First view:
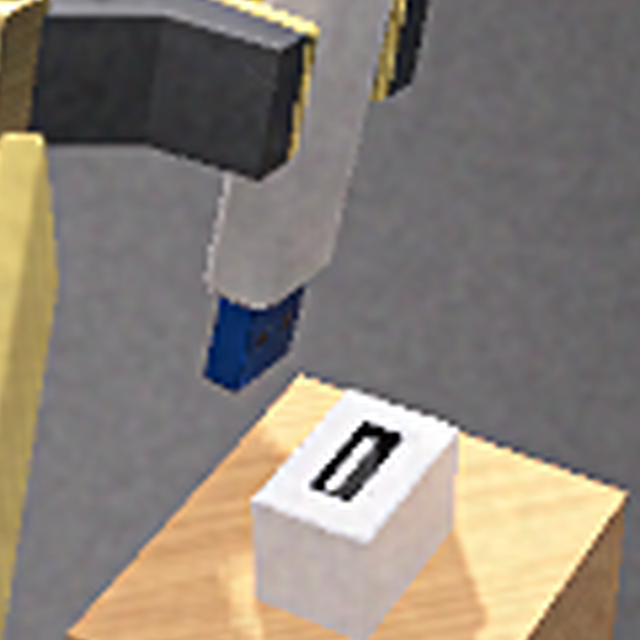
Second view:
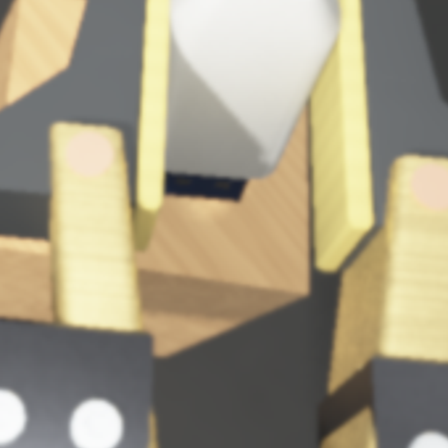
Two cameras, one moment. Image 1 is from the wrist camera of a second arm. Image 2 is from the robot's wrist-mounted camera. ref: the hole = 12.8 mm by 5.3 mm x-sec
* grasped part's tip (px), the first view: (246, 365)
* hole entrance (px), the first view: (357, 461)
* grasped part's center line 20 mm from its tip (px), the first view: (282, 208)
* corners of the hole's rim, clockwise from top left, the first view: (364, 420), (406, 436), (350, 503), (307, 487)
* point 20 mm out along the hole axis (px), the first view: (359, 315)
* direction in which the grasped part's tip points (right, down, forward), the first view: [-0.20, 0.87, 0.45]
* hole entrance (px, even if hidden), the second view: (189, 105)
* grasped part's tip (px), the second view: (197, 184)
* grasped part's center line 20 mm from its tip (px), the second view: (218, 119)
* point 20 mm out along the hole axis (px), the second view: (237, 57)
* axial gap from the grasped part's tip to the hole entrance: 7.2 mm
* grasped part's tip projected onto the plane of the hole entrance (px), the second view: (180, 197)
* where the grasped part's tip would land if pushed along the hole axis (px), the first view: (247, 416)
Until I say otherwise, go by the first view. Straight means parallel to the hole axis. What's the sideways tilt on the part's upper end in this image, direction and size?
Right, 12°
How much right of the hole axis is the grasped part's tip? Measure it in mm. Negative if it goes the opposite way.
-12.1
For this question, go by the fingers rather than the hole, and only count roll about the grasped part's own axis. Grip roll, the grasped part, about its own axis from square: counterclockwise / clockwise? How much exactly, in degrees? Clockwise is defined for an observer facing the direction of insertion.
0°
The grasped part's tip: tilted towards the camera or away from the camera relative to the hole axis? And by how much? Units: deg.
7° towards
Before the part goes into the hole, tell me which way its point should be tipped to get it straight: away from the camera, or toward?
Away
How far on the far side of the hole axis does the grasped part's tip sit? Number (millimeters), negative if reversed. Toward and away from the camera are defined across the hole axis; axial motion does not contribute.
7.7
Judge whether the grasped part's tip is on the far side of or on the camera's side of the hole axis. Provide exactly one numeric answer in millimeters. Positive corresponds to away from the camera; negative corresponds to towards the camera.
7.7
